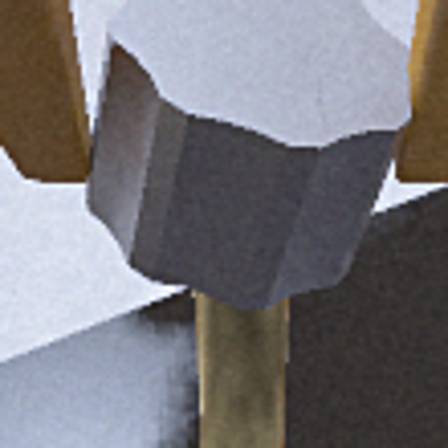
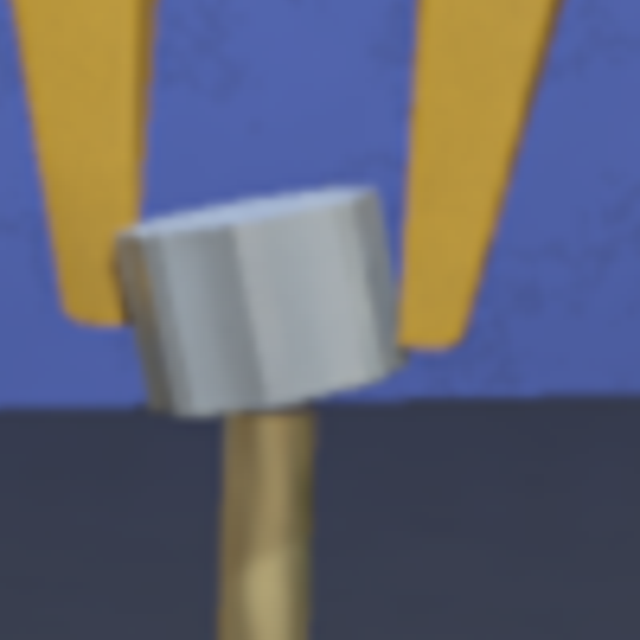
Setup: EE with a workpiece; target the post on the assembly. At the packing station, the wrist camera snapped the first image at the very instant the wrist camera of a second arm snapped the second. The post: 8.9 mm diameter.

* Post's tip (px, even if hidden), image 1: (241, 262)
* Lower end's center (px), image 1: (224, 209)
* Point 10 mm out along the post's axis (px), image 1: (241, 175)
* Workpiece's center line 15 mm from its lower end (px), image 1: (263, 69)
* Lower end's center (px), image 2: (281, 387)
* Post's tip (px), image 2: (270, 409)
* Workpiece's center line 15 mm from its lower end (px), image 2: (251, 235)
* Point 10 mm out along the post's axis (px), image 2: (274, 308)
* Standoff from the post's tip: 3 mm
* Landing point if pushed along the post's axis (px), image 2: (280, 417)
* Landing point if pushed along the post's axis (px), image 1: (224, 233)

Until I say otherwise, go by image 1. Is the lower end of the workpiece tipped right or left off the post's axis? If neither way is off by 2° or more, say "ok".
Left

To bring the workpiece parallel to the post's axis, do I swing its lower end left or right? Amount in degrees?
Right, 12.8°

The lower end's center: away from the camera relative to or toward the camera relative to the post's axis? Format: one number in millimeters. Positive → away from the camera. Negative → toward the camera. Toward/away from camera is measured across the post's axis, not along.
4

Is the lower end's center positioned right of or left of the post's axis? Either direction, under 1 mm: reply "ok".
Left

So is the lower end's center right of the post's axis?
No

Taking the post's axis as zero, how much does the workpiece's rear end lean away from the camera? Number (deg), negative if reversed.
0.1
